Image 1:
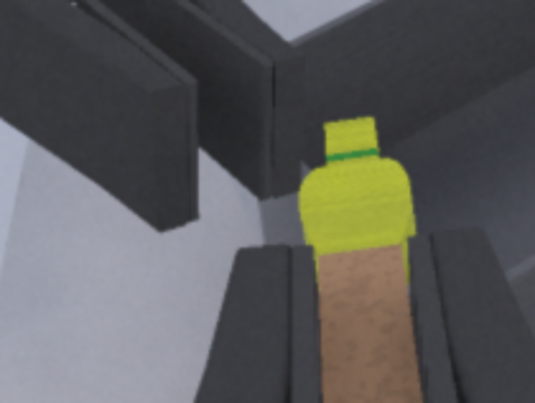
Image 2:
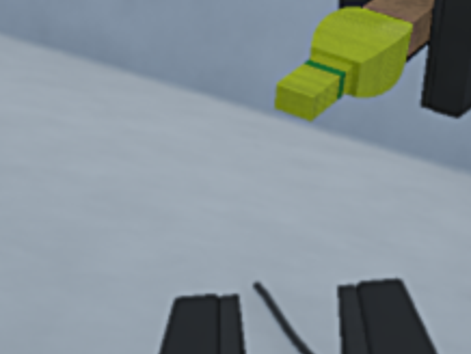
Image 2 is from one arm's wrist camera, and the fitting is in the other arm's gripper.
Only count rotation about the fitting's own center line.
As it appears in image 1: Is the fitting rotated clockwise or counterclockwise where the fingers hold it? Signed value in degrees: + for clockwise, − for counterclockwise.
-3.5
